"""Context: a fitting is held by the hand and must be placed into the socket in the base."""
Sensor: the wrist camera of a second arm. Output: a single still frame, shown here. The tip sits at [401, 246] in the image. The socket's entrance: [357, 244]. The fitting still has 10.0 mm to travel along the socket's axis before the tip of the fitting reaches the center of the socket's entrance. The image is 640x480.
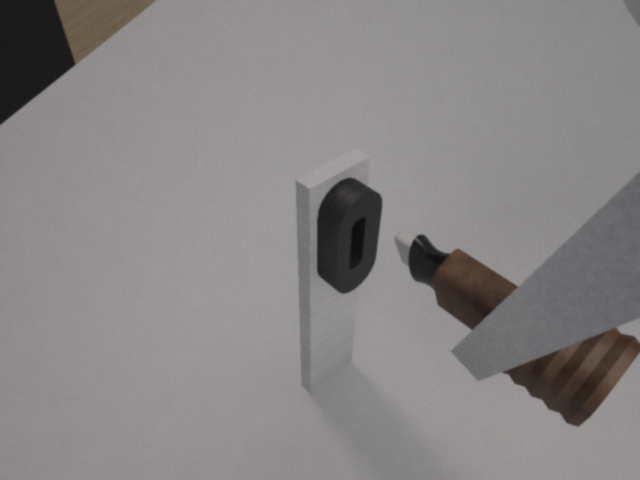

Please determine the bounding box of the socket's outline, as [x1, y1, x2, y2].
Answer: [349, 217, 365, 269]
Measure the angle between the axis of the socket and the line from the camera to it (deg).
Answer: 61
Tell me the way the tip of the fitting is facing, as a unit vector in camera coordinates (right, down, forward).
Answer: [-0.69, -0.52, 0.51]
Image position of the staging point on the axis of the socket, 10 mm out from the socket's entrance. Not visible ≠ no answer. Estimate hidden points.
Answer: [382, 262]
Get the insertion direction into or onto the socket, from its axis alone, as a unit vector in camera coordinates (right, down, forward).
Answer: [-0.68, -0.50, 0.54]
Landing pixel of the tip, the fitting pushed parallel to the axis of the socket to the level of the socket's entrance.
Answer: [376, 229]
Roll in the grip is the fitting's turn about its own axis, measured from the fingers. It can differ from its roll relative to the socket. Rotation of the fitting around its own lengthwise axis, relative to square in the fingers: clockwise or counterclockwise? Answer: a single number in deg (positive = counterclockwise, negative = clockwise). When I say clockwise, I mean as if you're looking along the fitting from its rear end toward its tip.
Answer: 25
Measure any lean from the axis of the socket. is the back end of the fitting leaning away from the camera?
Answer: yes
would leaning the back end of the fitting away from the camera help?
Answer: no
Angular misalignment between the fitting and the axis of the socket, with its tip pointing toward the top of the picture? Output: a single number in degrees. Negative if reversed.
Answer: 1
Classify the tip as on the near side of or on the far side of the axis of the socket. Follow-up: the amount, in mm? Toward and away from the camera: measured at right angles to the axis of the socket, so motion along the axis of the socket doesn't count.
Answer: 4.4 mm to the far side
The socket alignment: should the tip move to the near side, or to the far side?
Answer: Near side
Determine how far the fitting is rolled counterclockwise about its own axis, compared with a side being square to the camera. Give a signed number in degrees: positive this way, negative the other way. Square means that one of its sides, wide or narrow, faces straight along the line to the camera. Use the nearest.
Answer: -16
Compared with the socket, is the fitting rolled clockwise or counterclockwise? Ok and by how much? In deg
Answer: 25° counterclockwise
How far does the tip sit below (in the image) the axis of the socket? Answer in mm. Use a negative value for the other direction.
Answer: -6.8
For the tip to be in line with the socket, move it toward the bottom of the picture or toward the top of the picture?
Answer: Down
